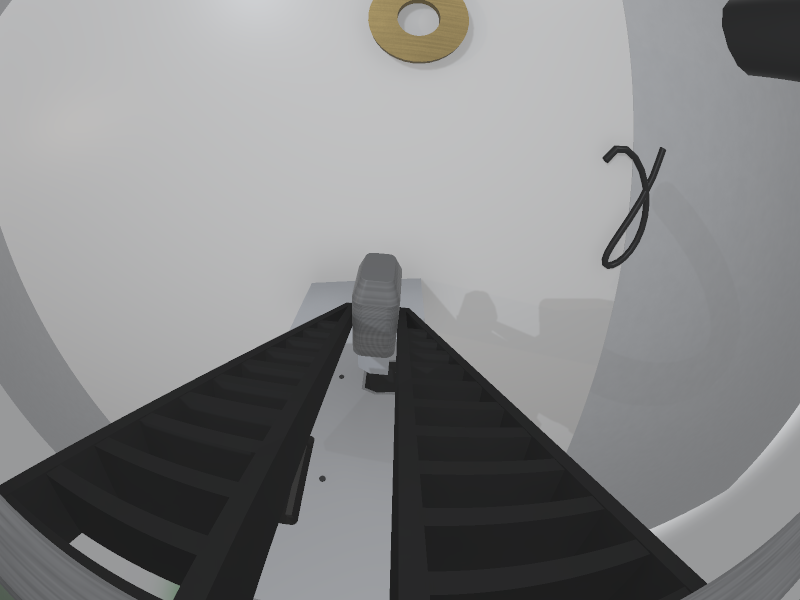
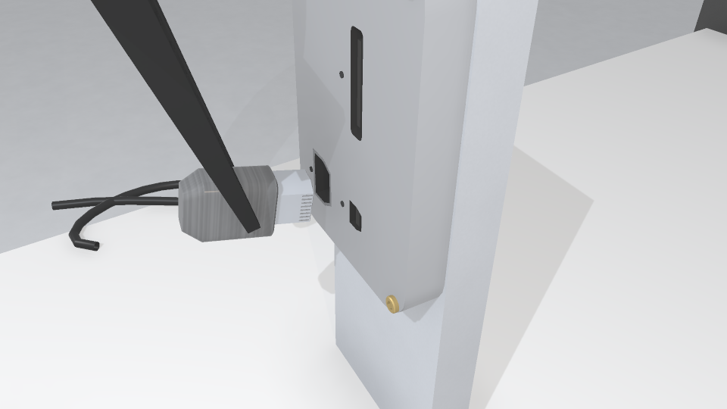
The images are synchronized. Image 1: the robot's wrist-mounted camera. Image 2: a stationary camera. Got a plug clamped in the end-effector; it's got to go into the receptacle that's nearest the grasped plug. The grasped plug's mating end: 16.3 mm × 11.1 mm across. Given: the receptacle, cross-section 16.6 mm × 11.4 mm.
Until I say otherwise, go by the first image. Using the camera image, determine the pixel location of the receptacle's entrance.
(380, 376)

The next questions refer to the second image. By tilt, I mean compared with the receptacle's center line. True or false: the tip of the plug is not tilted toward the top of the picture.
True

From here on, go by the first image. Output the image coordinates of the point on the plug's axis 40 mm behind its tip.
(378, 271)

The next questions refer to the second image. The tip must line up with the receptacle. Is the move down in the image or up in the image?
Up

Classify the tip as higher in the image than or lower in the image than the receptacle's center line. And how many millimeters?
Lower, 4.3 mm

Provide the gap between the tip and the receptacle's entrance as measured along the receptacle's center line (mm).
6.7 mm

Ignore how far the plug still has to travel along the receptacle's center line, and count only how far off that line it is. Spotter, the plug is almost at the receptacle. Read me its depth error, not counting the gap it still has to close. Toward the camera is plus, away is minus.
-0.7 mm

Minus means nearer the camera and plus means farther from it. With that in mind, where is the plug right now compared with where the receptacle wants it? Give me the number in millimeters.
+0.7 mm

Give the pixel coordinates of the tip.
(307, 198)

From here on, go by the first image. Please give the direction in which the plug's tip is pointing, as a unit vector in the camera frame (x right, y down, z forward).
[-0.08, 0.76, 0.64]

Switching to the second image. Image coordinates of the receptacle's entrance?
(322, 180)

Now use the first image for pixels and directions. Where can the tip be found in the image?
(374, 357)

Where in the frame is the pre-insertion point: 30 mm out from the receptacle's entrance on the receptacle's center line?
(373, 311)

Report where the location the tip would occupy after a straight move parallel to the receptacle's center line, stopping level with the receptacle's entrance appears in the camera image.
(376, 369)

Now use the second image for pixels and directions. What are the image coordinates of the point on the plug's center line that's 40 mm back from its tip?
(186, 206)

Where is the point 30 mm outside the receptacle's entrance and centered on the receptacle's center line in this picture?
(238, 204)

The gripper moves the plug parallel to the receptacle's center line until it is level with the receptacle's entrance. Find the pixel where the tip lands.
(325, 193)

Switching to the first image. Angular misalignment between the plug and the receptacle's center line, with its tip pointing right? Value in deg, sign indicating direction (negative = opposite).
-6

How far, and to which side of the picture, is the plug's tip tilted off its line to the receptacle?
6° to the left

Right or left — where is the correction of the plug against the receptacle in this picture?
Right
